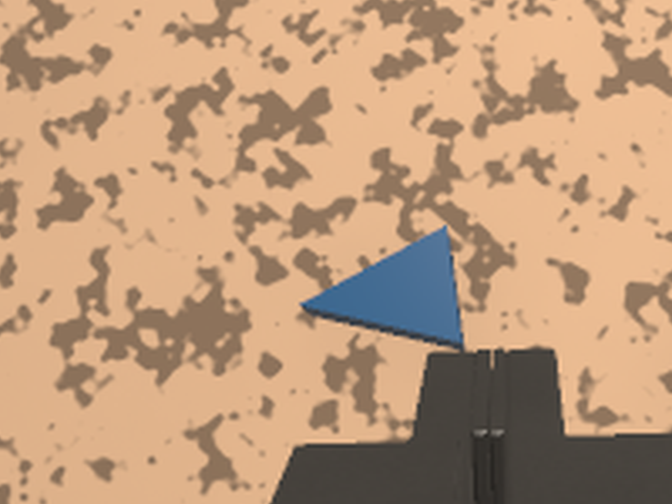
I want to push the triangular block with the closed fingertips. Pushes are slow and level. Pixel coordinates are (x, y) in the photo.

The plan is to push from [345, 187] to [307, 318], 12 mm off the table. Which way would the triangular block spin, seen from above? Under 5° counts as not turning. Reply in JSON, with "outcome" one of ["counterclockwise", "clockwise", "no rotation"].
{"outcome": "counterclockwise"}
